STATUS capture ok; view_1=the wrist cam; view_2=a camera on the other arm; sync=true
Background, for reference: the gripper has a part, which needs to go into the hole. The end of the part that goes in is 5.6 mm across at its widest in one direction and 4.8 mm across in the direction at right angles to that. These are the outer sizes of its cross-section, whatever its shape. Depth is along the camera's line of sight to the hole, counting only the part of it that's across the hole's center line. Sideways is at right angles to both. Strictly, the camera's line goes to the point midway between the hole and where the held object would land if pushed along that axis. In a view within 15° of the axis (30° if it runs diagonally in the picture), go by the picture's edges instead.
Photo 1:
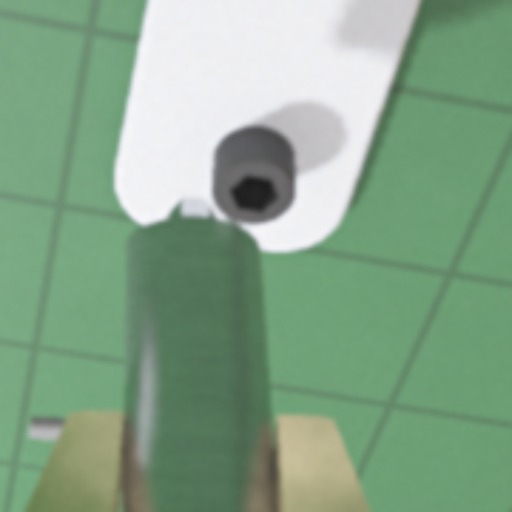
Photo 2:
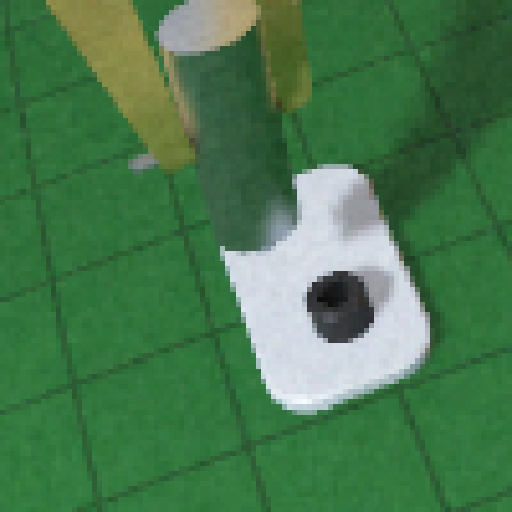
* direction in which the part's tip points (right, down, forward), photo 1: [-0.01, -0.80, 0.60]
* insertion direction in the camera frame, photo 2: [0.07, 0.63, 0.77]
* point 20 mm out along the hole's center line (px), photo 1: [255, 313]

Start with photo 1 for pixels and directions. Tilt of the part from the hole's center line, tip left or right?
left

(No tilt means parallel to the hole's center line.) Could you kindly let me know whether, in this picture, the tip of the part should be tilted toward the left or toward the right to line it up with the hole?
The tip should be tilted toward the right.
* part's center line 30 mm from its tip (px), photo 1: [199, 451]
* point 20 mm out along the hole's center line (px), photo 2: [304, 208]
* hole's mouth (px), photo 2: [334, 293]

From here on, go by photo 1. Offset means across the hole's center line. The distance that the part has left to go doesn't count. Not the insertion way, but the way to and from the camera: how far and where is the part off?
6.6 mm too close to the camera
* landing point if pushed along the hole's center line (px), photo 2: [280, 289]
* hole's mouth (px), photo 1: [254, 194]
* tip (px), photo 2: [262, 243]

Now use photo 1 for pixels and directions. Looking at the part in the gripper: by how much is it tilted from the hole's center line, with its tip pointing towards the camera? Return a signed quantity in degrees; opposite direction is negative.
9

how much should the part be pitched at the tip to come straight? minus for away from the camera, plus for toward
-9°

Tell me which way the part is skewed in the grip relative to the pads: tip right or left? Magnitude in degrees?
left, 2 deg
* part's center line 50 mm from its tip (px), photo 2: [207, 23]
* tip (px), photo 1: [192, 208]
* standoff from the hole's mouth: 11.1 mm

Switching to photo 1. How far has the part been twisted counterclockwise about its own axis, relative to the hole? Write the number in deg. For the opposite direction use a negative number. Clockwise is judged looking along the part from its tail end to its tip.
4
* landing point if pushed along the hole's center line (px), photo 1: [194, 146]

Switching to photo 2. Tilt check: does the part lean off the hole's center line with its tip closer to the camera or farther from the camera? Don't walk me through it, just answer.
farther

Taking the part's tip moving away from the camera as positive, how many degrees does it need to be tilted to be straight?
-8°
